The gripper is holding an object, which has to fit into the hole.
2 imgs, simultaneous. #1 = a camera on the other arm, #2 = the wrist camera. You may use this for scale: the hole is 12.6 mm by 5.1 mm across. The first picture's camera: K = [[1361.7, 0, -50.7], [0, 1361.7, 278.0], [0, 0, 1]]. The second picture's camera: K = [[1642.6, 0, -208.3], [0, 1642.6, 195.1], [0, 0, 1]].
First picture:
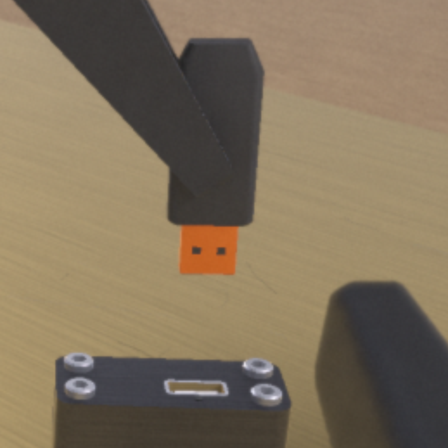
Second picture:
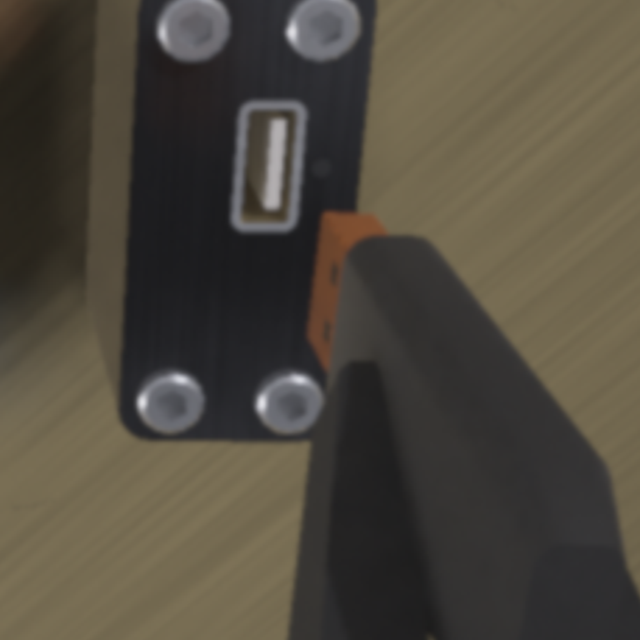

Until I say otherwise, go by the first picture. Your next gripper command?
It's lined up and straight, so guide it straight in.
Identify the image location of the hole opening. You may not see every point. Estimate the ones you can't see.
(196, 387)
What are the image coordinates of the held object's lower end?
(206, 270)
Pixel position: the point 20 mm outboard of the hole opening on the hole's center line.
(203, 309)
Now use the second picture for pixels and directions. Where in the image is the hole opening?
(268, 167)
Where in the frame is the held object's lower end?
(340, 275)
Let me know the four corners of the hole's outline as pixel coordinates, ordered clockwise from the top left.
(247, 109), (298, 108), (288, 223), (239, 223)
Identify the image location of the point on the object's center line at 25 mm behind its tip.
(427, 415)
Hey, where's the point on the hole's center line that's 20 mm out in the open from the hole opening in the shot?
(315, 236)
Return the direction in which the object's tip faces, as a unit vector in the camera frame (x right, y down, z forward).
[0.06, -0.36, 0.93]
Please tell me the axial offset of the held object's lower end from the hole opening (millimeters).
29
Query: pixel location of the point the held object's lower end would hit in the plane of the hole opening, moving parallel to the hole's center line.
(268, 167)
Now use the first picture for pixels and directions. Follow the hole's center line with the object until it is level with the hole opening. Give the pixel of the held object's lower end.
(195, 387)
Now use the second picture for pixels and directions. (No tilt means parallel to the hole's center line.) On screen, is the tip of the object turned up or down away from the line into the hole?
up
